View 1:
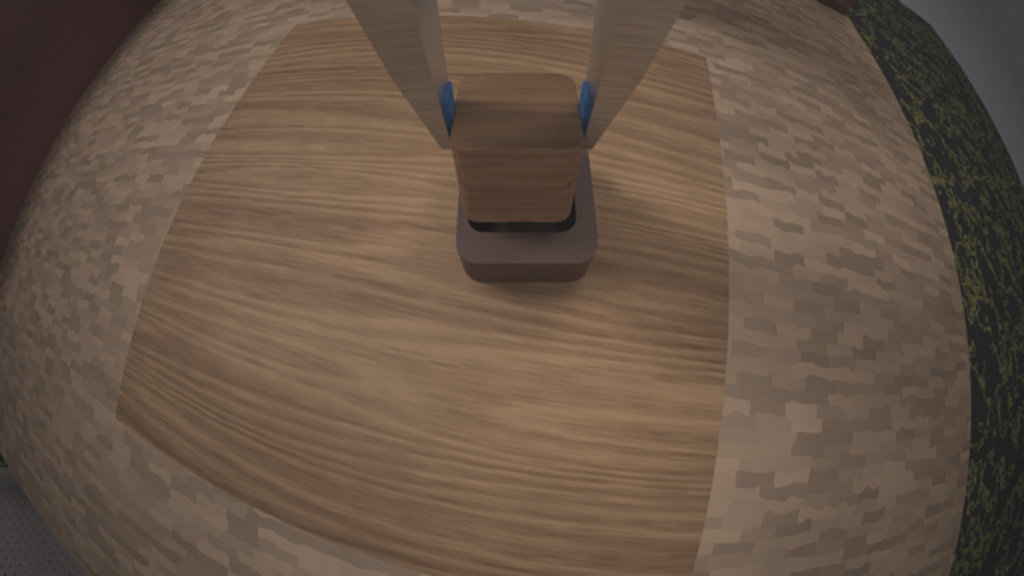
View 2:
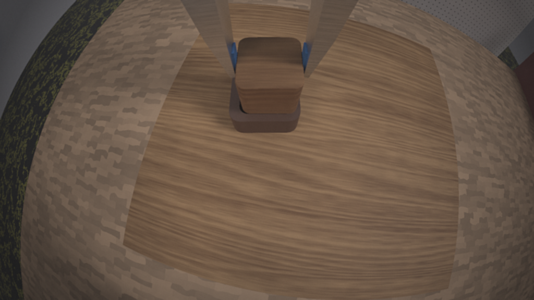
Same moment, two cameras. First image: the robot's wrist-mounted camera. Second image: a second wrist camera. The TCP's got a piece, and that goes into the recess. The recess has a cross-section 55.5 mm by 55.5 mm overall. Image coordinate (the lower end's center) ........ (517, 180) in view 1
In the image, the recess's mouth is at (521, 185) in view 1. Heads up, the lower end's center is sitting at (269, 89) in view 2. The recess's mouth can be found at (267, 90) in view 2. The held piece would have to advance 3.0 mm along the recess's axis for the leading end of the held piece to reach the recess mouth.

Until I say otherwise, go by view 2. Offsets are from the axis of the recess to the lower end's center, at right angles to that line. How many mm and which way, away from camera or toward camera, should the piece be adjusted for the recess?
1.3 mm away from the camera.
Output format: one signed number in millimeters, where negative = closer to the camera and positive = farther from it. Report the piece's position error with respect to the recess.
-1.3
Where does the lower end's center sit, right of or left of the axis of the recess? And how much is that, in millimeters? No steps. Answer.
Right, 2.4 mm
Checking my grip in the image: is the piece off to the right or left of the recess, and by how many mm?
Right, 2.4 mm
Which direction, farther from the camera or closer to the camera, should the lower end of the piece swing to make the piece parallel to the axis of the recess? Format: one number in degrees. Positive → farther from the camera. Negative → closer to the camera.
-6
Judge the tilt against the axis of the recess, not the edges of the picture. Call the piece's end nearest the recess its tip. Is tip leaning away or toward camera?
away
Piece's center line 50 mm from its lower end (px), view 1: (516, 106)
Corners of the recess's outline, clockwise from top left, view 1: (472, 146), (570, 146), (577, 232), (466, 232)
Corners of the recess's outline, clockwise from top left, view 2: (242, 70), (292, 70), (295, 113), (238, 114)
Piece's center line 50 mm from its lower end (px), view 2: (269, 60)
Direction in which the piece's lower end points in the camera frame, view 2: [0.00, 0.21, 0.98]
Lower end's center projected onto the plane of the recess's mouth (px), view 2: (269, 91)
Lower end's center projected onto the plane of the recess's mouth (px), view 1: (517, 183)
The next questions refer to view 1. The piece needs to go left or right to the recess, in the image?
Right
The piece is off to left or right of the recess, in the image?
Left
